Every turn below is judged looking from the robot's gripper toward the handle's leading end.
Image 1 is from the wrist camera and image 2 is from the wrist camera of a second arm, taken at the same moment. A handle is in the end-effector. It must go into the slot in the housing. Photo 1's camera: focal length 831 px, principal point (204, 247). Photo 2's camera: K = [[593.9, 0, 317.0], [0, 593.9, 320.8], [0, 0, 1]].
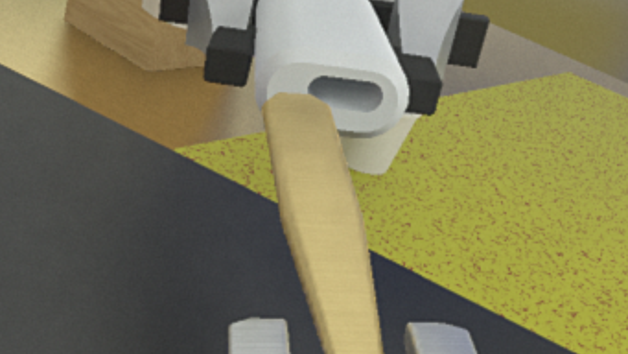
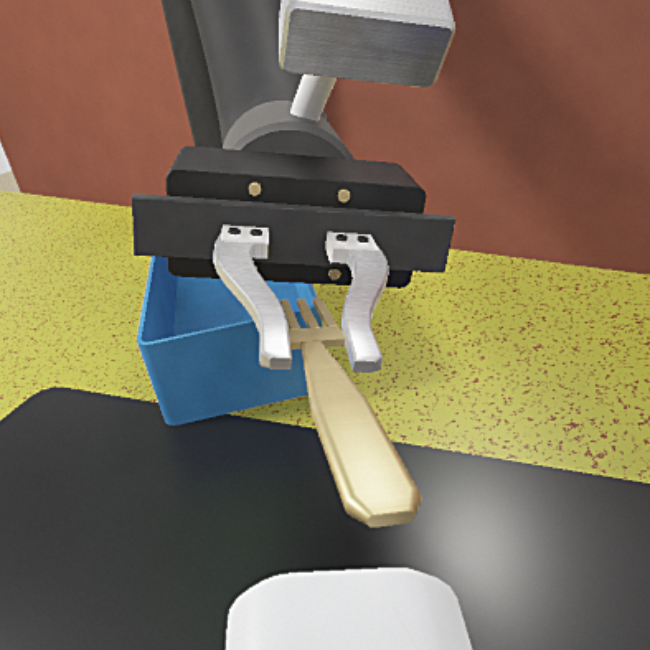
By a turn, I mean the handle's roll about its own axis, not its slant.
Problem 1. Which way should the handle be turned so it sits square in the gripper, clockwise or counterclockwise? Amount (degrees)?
Counterclockwise, 5.2 degrees
